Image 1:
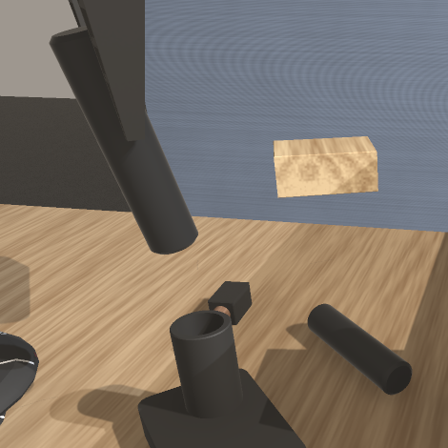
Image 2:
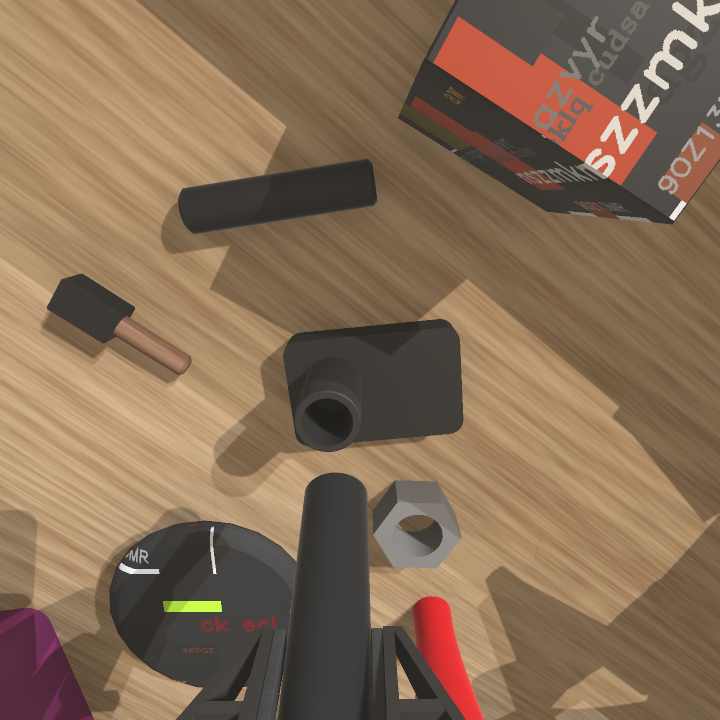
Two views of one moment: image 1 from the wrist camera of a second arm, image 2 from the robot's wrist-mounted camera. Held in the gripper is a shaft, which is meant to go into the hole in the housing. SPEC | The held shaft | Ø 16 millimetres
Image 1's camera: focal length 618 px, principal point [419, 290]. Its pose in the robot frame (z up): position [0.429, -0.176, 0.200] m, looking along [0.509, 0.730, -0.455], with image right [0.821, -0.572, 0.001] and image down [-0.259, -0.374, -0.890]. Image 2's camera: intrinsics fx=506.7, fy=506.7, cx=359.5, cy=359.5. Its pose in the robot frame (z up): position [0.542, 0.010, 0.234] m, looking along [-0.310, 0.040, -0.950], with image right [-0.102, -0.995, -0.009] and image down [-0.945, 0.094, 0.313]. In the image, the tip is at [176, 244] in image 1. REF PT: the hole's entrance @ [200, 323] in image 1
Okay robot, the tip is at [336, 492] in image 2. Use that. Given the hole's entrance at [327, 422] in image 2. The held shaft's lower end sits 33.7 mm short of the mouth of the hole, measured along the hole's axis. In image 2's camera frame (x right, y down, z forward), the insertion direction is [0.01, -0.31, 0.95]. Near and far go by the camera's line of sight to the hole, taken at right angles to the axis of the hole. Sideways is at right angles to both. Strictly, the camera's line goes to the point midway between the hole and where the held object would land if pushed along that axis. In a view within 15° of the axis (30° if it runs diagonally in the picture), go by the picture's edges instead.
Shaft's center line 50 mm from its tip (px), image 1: [106, 94]
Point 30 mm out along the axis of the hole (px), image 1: [186, 247]
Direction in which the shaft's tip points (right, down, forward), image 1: [0.18, 0.82, 0.55]
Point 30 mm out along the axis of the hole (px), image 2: [319, 471]
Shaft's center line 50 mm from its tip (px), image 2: [326, 706]
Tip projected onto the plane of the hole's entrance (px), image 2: [341, 432]
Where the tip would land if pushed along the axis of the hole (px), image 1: [192, 331]

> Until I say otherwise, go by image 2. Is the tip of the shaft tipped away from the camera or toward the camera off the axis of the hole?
Toward

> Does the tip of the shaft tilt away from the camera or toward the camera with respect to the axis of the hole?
Toward

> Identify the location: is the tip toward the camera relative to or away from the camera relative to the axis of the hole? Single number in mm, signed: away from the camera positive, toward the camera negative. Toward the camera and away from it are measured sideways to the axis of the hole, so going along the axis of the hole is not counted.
2.9

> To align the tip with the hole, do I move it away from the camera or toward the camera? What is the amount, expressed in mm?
Toward, 2.9 mm

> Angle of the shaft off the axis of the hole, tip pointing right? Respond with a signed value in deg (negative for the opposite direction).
-2.4

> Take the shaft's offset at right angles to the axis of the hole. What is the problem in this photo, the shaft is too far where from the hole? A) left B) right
B
